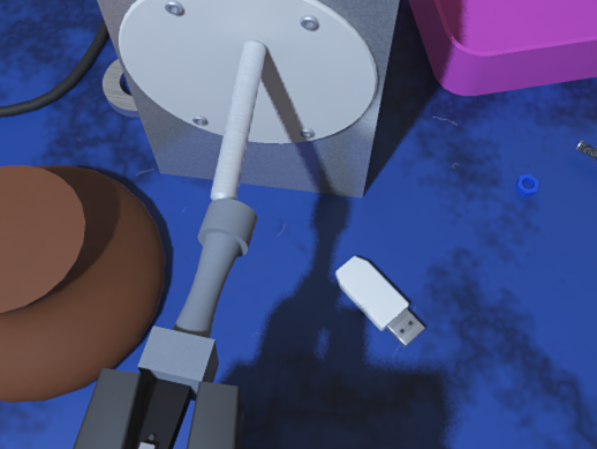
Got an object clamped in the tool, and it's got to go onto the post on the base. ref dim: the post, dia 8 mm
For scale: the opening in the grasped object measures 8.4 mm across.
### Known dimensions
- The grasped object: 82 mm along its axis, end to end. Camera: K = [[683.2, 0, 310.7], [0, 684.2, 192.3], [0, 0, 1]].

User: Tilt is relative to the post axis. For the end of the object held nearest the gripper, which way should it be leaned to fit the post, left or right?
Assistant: right
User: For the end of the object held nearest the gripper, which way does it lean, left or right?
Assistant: left
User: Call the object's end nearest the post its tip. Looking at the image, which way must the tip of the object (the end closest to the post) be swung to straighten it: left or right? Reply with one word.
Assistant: left
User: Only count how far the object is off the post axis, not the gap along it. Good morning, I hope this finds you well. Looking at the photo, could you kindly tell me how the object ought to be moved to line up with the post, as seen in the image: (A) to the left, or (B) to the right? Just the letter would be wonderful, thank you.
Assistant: A
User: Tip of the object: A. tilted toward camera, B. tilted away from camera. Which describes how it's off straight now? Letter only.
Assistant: B
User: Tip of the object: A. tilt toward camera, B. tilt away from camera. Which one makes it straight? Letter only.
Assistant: A
